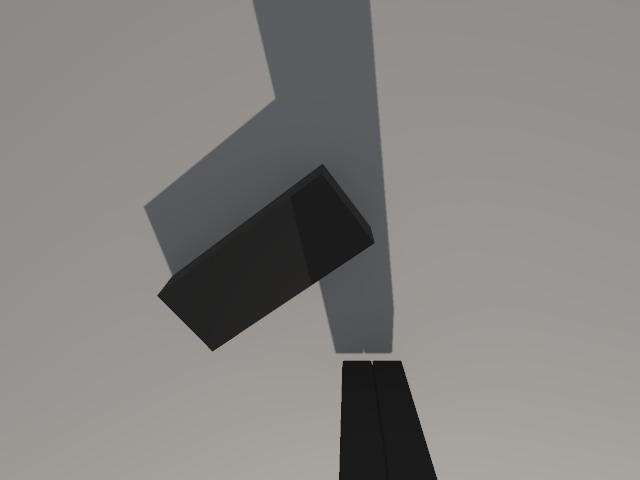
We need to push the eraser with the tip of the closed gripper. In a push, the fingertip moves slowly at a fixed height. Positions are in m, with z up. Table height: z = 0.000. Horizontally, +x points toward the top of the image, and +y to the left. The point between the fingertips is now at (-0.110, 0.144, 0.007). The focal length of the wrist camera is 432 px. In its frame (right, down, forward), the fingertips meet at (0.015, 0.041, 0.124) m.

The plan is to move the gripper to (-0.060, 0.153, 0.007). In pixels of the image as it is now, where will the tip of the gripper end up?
(341, 214)

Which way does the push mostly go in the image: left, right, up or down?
up

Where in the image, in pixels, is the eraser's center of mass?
(265, 260)

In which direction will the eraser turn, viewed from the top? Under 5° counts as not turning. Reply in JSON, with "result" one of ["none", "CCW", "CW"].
{"result": "CCW"}
